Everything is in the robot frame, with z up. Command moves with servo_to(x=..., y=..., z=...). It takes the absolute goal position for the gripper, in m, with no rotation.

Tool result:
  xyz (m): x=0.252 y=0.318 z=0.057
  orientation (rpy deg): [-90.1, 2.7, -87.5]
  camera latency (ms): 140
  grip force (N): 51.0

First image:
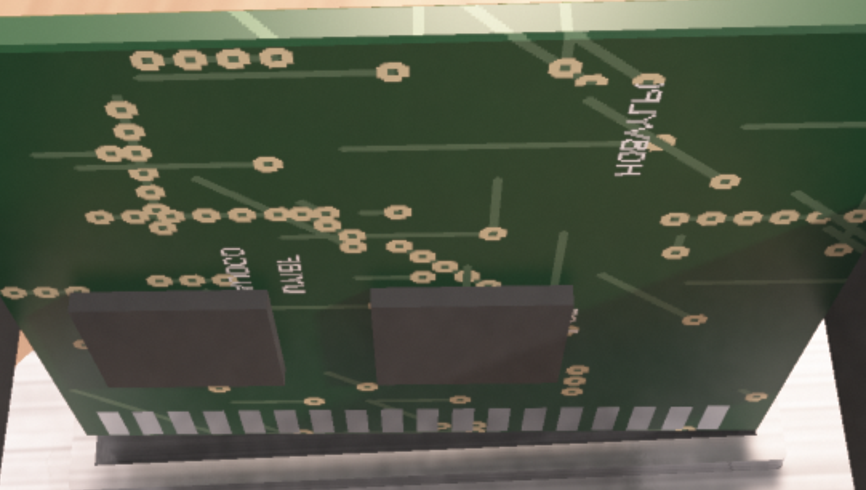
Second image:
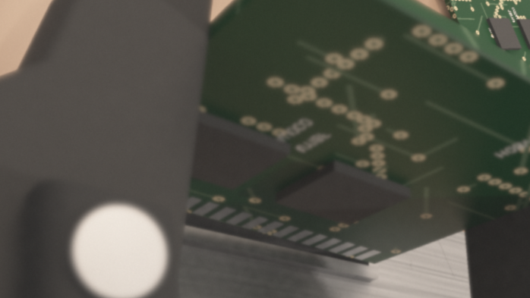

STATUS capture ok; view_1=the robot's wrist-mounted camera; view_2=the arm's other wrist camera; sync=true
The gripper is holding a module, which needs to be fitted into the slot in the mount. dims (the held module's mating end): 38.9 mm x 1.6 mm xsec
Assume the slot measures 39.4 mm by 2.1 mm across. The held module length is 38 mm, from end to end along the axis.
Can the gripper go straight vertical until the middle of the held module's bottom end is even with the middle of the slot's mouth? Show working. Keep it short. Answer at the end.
Now at x=0.252 y=0.318 z=0.057
Move by x=0.000 y=0.000 z=-0.002
x: 0.252 + 0.000 = 0.252
y: 0.318 + 0.000 = 0.318
z: 0.057 - 0.002 = 0.055
Answer: servo_to(x=0.252, y=0.318, z=0.055)
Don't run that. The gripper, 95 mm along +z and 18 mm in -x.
servo_to(x=0.234, y=0.318, z=0.152)
